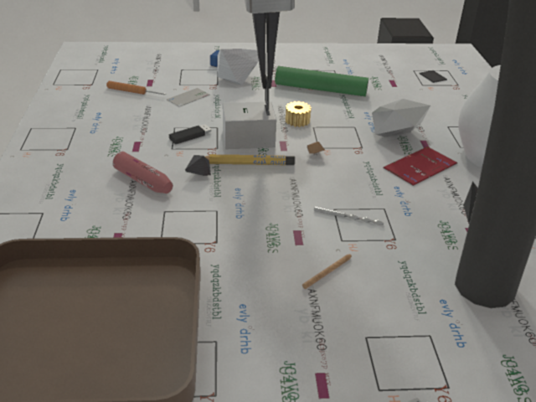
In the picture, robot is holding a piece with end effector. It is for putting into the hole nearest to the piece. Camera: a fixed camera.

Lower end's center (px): (267, 105)
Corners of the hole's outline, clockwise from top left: (264, 104), (267, 104), (270, 115), (266, 115)
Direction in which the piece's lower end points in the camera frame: [0.01, 0.85, 0.53]
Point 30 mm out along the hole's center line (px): (268, 85)
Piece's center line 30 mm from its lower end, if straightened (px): (267, 80)
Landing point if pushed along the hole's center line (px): (266, 108)
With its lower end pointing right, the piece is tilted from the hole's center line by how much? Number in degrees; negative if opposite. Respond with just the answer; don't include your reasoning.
3
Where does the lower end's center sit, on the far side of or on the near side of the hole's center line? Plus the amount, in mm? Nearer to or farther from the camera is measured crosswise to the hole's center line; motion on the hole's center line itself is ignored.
Unclear from this view: somewhere between 4.0 mm to the near side and 6.0 mm to the far side. I'd look again from closer, or from another side.
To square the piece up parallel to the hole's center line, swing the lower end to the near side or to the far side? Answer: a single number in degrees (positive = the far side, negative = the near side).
4
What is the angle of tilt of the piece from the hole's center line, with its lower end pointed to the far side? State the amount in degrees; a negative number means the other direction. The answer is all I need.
-4
